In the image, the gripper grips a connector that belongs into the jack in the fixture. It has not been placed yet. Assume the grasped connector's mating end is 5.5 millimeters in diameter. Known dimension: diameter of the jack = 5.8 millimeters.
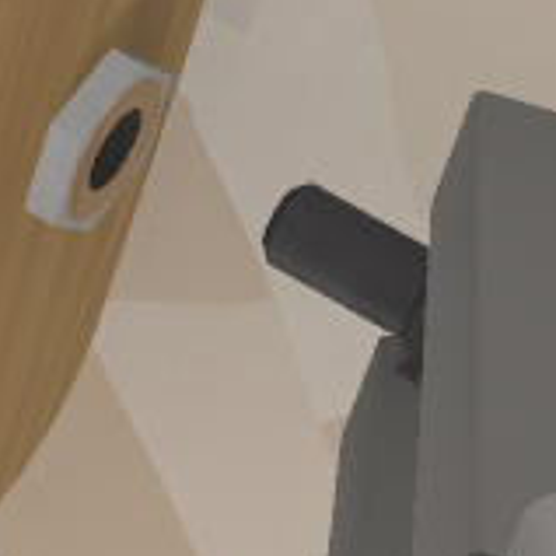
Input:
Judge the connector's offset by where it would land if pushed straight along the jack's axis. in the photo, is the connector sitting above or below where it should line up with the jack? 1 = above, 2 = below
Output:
1
